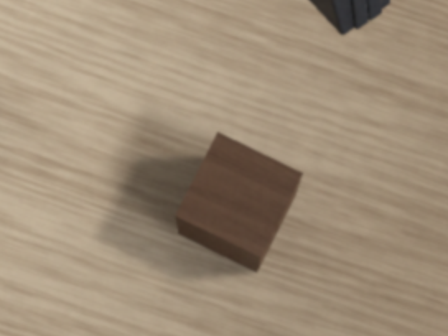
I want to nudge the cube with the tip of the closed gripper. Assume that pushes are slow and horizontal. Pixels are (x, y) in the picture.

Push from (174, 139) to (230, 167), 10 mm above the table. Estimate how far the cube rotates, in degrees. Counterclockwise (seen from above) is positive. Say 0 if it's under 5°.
-31
